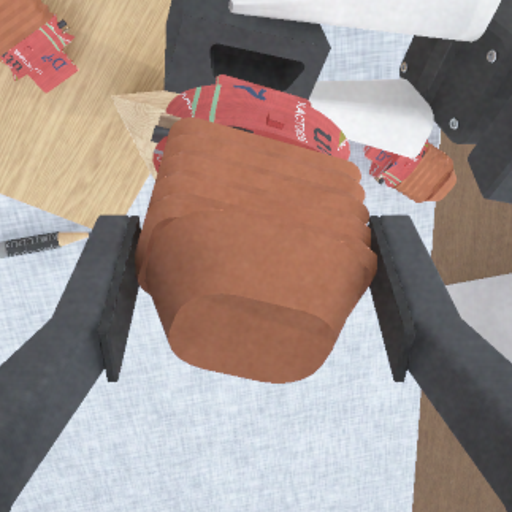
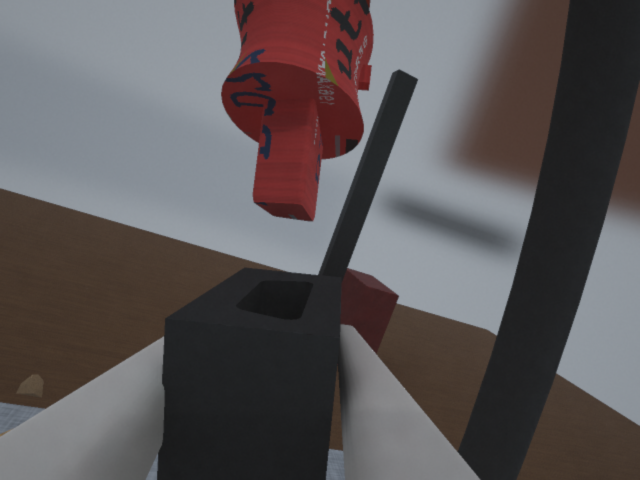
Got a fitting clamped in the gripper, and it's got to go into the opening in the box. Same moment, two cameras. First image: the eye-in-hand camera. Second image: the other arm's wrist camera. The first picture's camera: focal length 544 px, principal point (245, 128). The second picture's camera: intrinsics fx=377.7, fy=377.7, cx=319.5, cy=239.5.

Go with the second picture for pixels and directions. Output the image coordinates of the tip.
(286, 212)
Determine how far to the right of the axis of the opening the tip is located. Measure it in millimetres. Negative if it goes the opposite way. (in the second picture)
0
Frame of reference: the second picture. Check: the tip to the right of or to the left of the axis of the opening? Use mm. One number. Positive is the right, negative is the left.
0
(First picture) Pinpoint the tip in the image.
(260, 100)
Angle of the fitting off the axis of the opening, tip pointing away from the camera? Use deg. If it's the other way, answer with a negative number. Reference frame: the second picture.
-8.8
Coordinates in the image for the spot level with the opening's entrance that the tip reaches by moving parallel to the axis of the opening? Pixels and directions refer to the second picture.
(279, 294)
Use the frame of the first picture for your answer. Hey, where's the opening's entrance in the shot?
(254, 69)
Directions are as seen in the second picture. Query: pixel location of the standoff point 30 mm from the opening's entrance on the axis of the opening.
(289, 169)
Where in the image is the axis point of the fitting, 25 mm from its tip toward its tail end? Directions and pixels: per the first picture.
(258, 143)
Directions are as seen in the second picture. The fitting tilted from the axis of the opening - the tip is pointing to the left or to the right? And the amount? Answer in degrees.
2.1 deg left
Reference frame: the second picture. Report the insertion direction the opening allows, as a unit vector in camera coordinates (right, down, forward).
[-0.09, 0.99, 0.10]
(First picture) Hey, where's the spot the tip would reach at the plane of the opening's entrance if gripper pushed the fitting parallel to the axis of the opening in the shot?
(253, 69)
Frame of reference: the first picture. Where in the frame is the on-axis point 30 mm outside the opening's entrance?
(265, 118)
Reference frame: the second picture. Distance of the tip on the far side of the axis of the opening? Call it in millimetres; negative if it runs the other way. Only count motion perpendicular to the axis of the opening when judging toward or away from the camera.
0
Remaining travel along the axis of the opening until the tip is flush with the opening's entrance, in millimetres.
20 mm
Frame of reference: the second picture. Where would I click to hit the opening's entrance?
(279, 294)
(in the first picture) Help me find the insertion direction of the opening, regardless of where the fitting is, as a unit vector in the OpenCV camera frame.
[-0.10, -0.61, 0.79]
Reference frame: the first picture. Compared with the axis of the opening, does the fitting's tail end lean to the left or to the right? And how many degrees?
7.6 deg left
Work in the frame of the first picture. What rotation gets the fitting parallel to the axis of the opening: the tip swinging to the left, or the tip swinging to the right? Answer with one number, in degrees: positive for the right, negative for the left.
-7.6
